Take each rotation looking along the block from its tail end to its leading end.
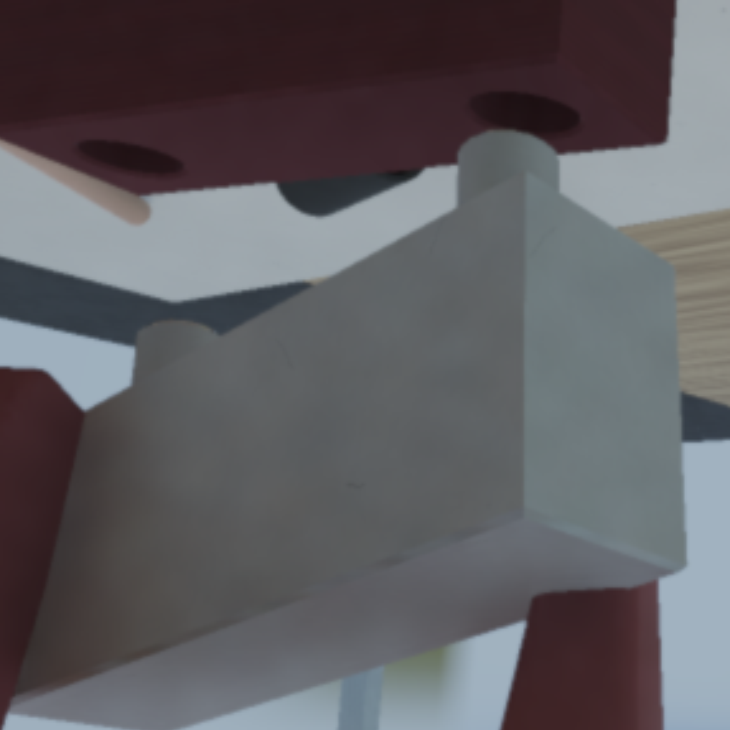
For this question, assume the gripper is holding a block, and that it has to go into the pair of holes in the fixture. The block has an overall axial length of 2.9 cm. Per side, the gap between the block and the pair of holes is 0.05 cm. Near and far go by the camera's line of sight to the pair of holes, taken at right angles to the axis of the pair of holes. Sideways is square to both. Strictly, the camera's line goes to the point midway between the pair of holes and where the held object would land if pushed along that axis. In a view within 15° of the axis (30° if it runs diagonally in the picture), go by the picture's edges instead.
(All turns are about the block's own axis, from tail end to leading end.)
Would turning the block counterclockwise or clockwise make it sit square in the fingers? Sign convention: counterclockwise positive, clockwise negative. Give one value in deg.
-32
